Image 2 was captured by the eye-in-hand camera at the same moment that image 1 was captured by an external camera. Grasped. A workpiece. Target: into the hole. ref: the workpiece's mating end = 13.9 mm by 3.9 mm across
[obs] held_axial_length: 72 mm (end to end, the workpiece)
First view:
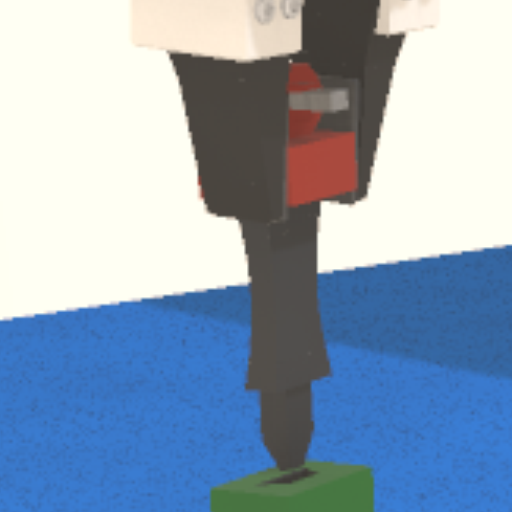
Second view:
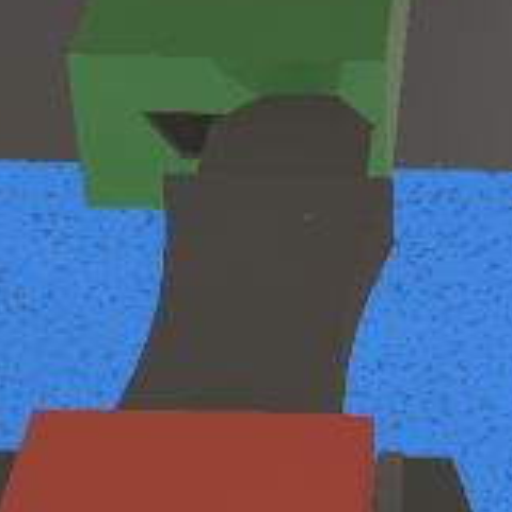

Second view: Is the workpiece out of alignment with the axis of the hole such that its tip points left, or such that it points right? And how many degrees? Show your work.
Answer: Tip at [301, 102]
30 mm back along its center line: [255, 324]
If it were straight, that would be at [259, 322]
The difference has a component of 3.4 px left
At about 13.56 px/mm, that's 3.4 / 13.56 = 0.3 mm
Its tail end leans asin(0.3 / 30) = 1° that way, so its tip points right
Final answer: 1° right
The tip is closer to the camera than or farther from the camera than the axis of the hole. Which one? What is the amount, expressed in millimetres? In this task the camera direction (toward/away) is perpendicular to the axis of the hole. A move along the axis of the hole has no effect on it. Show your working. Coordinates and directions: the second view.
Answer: The second view: tip at [301, 102], hole at [231, 136]
The first view: tip at [293, 467], hole at [292, 477]
Let g be the gap along the axis, d the offset away from the second view's camera, and s the offset to the right in the second view
s ≈ 5.5 mm
In the second view it looks -4.3 mm out along the axis: 0.58 g + 0.82 d - 0.02 s = -4.3
In the first view it looks 1.8 mm out along the axis: 0.98 g - 0.15 d + 0.14 s = 1.8
Solving: g = 0.2 mm, d = -5.3 mm
Final answer: 5.3 mm closer
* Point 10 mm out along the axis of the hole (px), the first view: [289, 422]
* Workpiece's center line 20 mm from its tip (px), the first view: [287, 359]
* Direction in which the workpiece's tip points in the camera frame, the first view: [0.01, 0.95, 0.32]
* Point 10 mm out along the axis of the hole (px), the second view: [215, 202]
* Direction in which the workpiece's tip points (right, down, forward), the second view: [0.02, -0.52, 0.86]
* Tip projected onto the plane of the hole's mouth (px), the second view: [302, 101]
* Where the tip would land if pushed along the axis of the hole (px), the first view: [293, 468]
